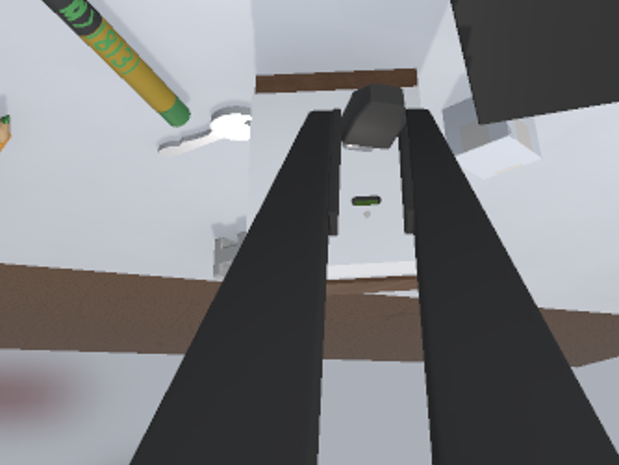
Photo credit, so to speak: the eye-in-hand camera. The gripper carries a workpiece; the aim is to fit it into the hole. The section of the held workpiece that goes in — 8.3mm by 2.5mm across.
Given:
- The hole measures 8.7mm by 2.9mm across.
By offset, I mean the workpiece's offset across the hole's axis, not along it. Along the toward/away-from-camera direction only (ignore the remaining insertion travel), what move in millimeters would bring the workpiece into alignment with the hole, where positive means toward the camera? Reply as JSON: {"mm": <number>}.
{"mm": 5}
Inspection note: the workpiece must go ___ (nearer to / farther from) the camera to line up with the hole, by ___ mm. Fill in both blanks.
Nearer to, 5 mm
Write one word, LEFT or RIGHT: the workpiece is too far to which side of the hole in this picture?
LEFT
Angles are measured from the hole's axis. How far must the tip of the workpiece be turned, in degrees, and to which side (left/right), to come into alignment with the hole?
17 degrees, right
